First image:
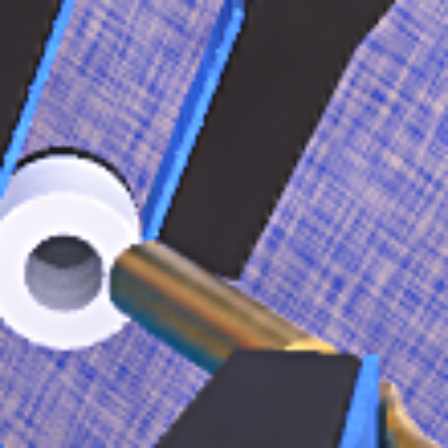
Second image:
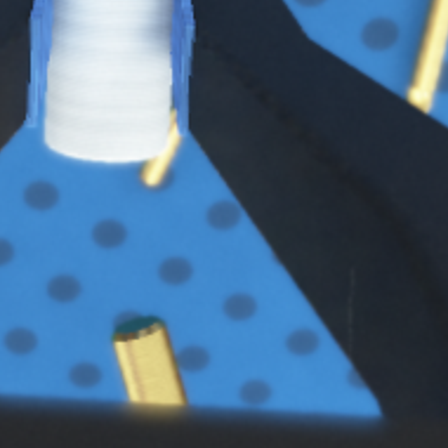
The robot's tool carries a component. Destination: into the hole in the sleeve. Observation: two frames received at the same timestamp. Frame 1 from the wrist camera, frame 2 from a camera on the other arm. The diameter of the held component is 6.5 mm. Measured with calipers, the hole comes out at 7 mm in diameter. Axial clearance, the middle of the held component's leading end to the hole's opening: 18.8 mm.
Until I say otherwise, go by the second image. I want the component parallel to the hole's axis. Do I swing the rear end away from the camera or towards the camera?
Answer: away
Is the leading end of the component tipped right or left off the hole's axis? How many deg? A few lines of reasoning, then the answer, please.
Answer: Leading end at (136, 324)
10 mm back along its center line: (161, 409)
If it were straight, that would be at (131, 409)
The difference has a component of 28.9 px right
At about 8.91 px/mm, that's 28.9 / 8.91 = 3.2 mm
Its rear end leans asin(3.2 / 10) = 19° that way, so its leading end points left
=> left, 19°
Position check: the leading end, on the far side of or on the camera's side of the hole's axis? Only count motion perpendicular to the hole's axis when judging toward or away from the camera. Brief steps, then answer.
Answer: The second image: leading end at (136, 324), hole at (106, 145)
The first image: leading end at (142, 278), hole at (64, 273)
Let g be the gap along the axis, d the offset away from the second image's camera, and s the offset to the right in the second image
s ≈ 4.5 mm
In the second image it looks 19.6 mm out along the axis: 0.97 g - 0.26 d = 19.6
In the first image it looks 0.4 mm out along the axis: 0.23 g + 0.92 d + 0.33 s = 0.4
Solving: g = 18.6 mm, d = -5.8 mm
=> camera's side
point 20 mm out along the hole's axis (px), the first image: (65, 331)
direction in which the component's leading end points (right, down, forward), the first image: [-0.49, -0.27, 0.83]
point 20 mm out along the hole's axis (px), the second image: (97, 312)
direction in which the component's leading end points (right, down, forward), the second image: [-0.28, -0.96, -0.01]
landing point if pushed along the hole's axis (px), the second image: (145, 161)
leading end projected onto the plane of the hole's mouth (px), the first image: (135, 229)
